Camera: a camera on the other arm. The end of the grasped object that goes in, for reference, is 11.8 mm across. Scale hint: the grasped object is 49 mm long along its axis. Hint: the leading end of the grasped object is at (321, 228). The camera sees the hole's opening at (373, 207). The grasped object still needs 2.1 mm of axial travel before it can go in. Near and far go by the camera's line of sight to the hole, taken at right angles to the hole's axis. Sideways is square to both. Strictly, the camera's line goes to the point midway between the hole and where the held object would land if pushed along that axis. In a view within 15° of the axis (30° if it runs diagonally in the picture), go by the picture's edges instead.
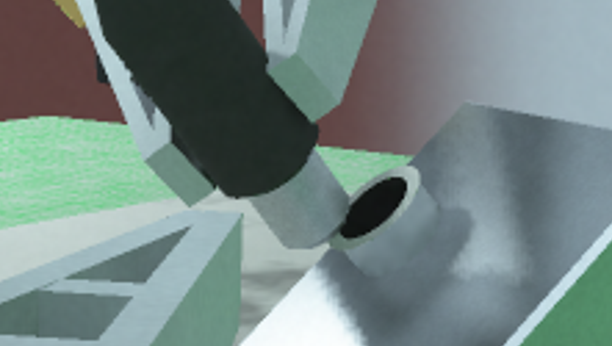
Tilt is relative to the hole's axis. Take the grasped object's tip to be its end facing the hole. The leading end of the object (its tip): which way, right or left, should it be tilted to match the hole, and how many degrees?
Right, 5°

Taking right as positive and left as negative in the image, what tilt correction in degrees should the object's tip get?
5°

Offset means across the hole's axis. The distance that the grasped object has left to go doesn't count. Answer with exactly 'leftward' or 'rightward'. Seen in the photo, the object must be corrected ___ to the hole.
rightward

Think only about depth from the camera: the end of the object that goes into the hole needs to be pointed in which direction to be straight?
Toward the camera

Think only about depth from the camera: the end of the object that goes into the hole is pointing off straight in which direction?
Away from the camera
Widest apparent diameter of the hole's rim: 85 px
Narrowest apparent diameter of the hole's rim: 36 px
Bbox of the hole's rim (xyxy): [339, 176, 407, 239]
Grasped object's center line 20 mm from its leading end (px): (245, 126)
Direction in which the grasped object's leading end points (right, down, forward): [0.52, 0.70, 0.50]
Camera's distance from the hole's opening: 24.8 cm
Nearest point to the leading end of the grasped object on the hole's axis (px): (364, 197)
